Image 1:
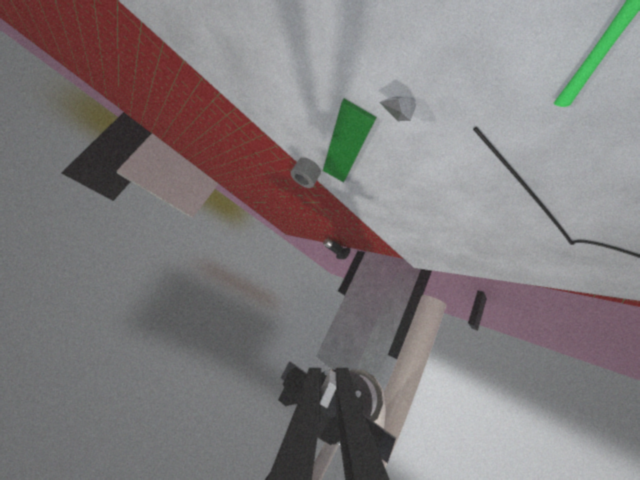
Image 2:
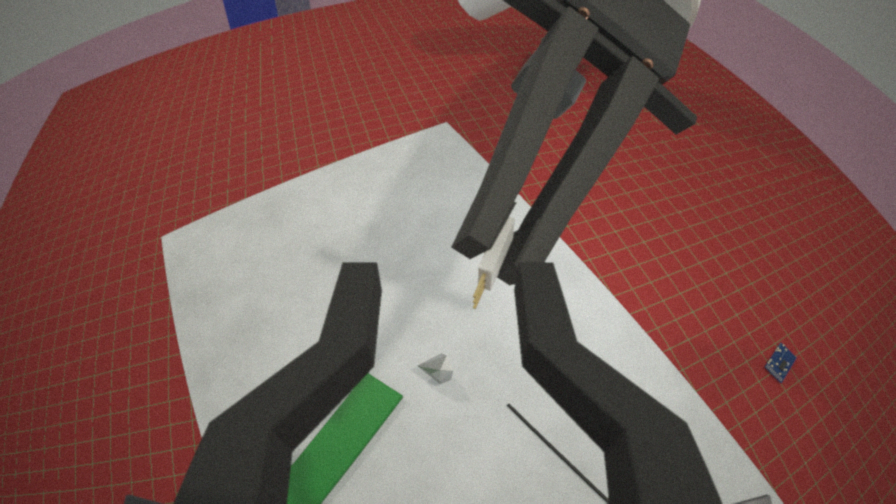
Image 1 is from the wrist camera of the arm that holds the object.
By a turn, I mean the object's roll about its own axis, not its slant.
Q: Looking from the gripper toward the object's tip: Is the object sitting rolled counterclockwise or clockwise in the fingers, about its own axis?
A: clockwise
